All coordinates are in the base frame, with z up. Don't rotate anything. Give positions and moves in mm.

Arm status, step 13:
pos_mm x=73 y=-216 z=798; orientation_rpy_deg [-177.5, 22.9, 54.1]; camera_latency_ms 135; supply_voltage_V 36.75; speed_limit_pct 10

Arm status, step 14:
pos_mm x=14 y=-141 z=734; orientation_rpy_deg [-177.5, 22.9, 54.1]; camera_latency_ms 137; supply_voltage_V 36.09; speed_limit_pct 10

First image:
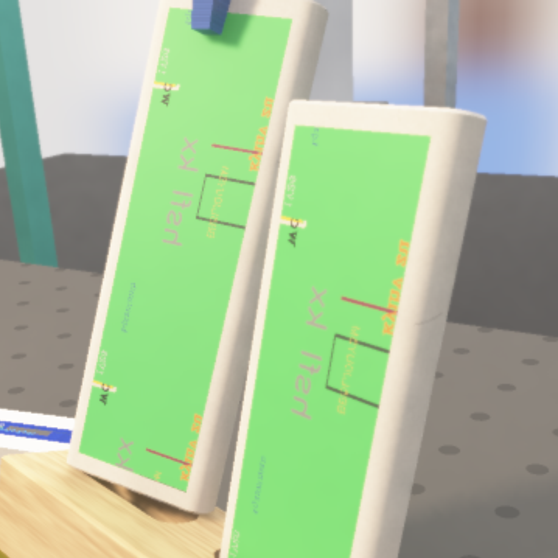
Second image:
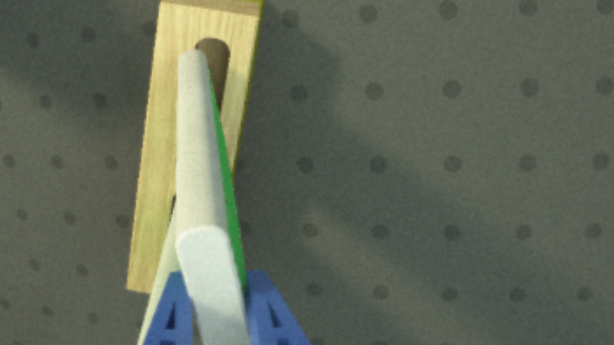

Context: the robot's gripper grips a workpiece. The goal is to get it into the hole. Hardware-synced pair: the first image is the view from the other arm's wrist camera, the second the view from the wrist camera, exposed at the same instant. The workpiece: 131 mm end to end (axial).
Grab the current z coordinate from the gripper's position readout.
734
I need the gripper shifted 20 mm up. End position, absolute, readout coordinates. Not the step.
x=14 y=-141 z=754
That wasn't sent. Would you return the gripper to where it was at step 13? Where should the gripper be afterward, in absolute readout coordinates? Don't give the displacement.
x=73 y=-216 z=798
